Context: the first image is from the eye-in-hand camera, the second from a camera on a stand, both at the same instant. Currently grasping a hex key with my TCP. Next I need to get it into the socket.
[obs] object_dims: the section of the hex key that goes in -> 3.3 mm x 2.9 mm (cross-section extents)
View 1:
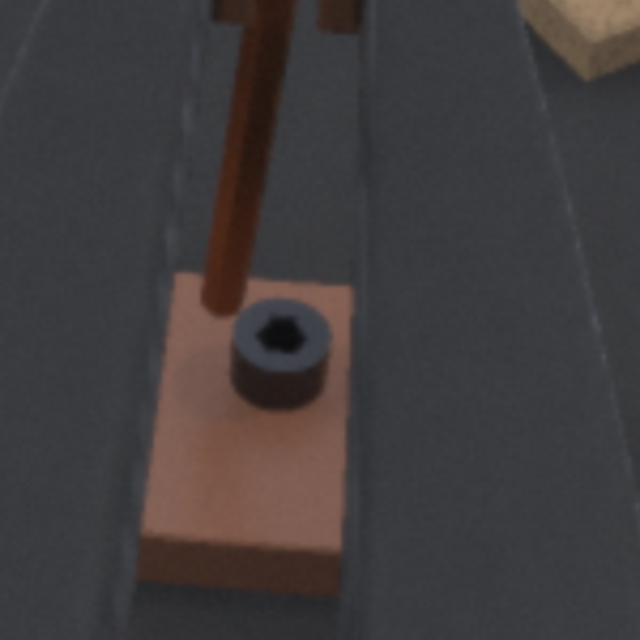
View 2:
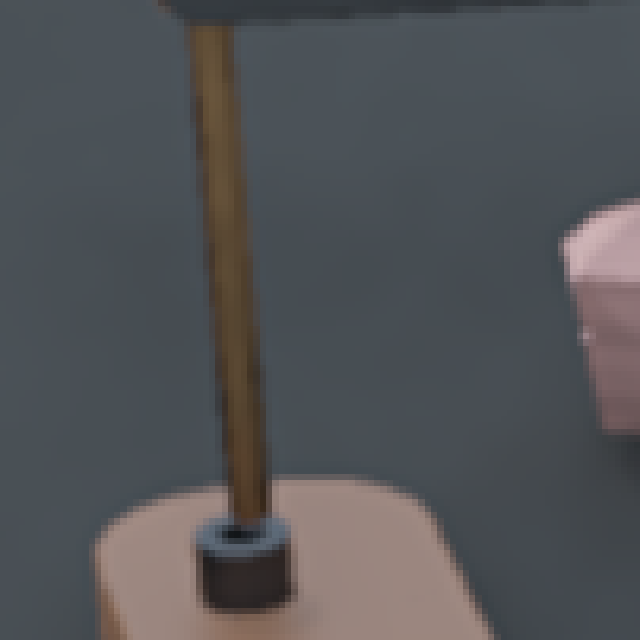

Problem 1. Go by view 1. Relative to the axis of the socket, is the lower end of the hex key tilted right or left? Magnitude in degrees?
Left, 3.6 degrees

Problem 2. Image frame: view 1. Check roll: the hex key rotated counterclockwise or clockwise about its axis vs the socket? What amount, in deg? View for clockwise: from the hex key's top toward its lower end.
Can't tell exactly from this view: probably between 1.0 degrees counterclockwise and 31.0 degrees counterclockwise. A closer look or another angle would help.
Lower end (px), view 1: [221, 303]
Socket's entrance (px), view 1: [282, 334]
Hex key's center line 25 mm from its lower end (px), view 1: [263, 58]
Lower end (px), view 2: [251, 517]
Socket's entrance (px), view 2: [242, 533]
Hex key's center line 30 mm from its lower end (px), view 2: [217, 114]
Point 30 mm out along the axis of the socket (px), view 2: [208, 143]
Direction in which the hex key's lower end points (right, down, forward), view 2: [0.04, 0.89, 0.45]
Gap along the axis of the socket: 3.1 mm
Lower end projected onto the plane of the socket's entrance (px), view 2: [254, 556]
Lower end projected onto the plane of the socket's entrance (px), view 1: [220, 330]
